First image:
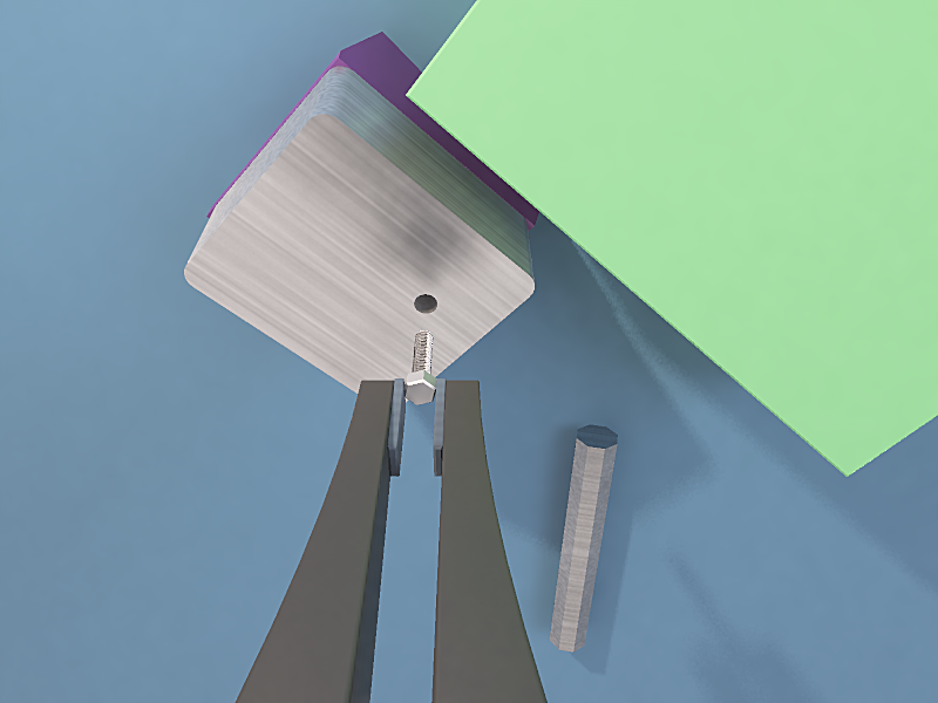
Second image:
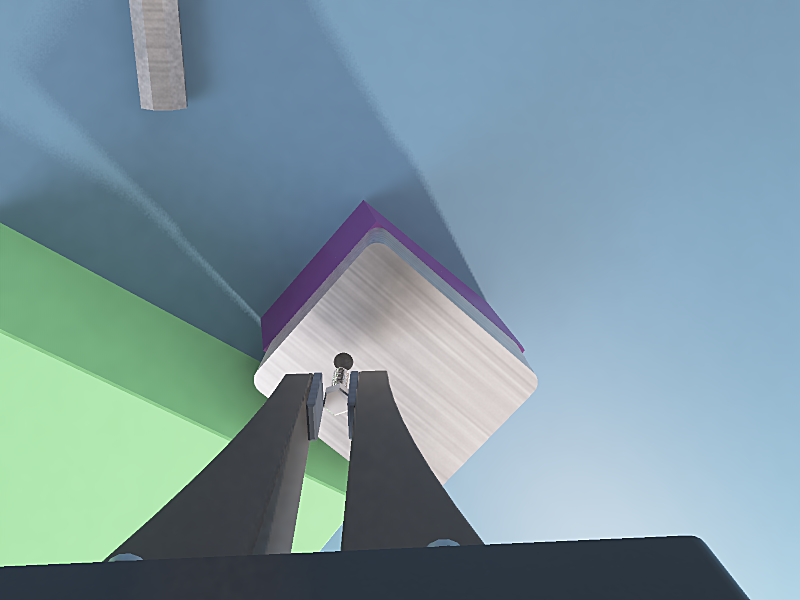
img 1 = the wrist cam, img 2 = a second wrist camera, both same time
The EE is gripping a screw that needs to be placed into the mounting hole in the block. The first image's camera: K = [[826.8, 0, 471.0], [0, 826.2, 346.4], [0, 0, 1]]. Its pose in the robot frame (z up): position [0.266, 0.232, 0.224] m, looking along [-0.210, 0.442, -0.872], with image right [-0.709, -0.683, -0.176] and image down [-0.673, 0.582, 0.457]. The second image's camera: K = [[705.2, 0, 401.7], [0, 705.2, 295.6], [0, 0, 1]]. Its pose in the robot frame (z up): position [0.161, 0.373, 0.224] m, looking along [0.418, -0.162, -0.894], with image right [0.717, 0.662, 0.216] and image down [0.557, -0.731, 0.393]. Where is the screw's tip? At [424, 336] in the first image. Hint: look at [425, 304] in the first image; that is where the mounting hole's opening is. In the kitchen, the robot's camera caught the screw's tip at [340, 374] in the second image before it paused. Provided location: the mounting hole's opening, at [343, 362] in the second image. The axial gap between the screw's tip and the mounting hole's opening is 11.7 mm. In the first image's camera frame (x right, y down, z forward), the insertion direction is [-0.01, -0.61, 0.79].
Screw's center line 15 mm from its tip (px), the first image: [420, 380]
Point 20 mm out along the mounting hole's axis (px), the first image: [422, 357]
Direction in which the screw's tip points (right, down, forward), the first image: [0.00, -0.62, 0.79]
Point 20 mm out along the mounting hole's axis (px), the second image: [339, 388]
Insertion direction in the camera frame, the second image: [-0.03, -0.24, 0.97]
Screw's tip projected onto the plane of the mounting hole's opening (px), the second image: [343, 359]
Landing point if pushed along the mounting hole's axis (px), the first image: [426, 306]

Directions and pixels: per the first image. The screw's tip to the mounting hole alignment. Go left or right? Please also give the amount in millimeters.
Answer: Left, 0.1 mm

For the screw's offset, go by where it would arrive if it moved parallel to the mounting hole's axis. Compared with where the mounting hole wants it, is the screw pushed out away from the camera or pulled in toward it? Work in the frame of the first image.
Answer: Pushed out

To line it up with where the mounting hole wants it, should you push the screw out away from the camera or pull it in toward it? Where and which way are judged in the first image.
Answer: Pull in
